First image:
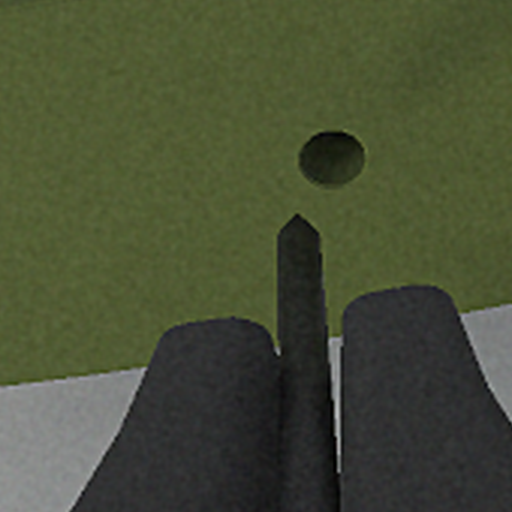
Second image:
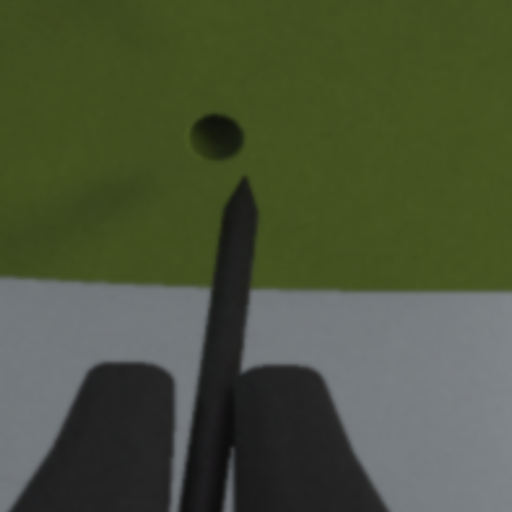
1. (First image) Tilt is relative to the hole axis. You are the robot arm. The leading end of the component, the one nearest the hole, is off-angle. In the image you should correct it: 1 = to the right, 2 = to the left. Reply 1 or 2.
1
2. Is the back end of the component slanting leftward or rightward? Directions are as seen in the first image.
It slants rightward.
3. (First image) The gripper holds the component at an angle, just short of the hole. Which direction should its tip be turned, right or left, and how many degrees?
Right, 2 degrees
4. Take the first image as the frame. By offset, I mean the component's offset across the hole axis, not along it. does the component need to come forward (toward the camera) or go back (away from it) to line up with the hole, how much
forward, 0.8 mm
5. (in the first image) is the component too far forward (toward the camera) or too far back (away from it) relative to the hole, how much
too far back, 0.8 mm
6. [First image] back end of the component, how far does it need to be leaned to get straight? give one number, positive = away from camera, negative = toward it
+10°
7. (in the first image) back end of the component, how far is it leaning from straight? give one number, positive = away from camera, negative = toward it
-10°
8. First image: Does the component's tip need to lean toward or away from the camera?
It needs to lean toward the camera.
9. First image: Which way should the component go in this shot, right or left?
It should go right.
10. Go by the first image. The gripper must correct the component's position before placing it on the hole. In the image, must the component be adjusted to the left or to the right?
To the right
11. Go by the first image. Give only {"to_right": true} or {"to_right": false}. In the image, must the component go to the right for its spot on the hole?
{"to_right": true}
